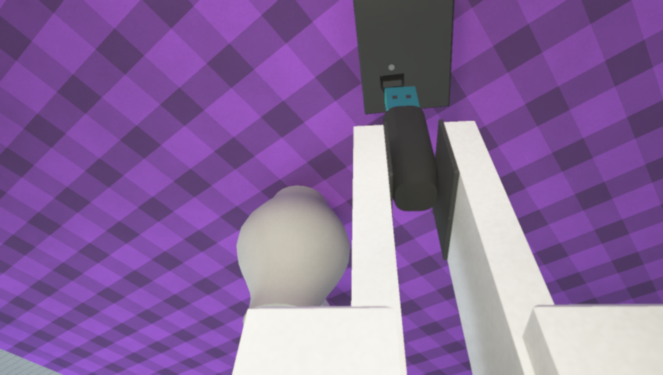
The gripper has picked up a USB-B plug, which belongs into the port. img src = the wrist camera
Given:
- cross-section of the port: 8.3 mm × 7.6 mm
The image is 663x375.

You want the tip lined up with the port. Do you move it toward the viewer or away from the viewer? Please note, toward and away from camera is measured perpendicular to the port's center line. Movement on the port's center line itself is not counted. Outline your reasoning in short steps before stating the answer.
Tip at (399, 98), port at (392, 84)
Gap along the axis ≈ 30.1 mm
Pushed straight in, it lands at (392, 54)
Its miss has a component of 30.0 px toward the viewer
Scale that way ≈ 2.74 px/mm
Offset = 30.0 / 2.74 = 10.9 mm
Final answer: away
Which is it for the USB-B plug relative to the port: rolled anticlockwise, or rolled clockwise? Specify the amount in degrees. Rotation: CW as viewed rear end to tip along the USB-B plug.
clockwise, 3°
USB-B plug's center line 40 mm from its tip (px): (415, 195)
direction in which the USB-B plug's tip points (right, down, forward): [0.04, -0.65, 0.76]
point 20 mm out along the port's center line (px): (396, 114)
